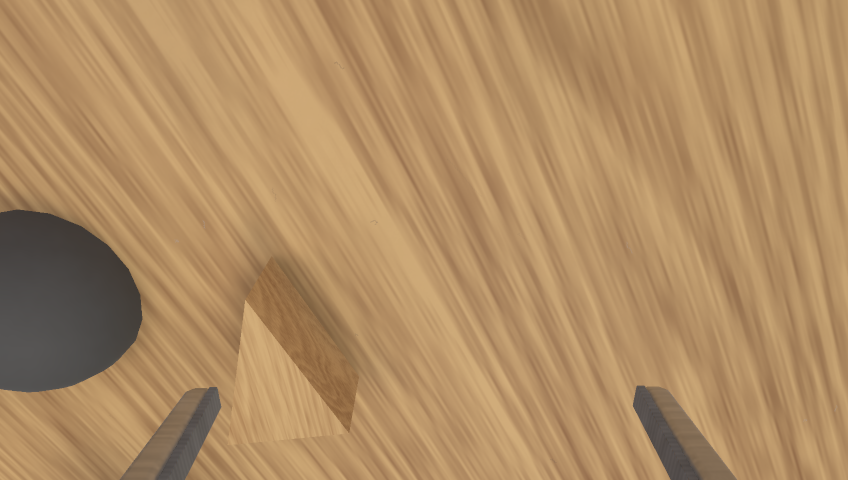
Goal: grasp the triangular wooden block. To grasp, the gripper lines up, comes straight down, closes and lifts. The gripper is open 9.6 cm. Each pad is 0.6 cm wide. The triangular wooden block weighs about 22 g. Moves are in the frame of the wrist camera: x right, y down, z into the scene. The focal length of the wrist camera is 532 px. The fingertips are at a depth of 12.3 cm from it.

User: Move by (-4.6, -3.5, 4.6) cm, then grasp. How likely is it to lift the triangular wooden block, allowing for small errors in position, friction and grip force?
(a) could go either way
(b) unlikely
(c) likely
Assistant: b
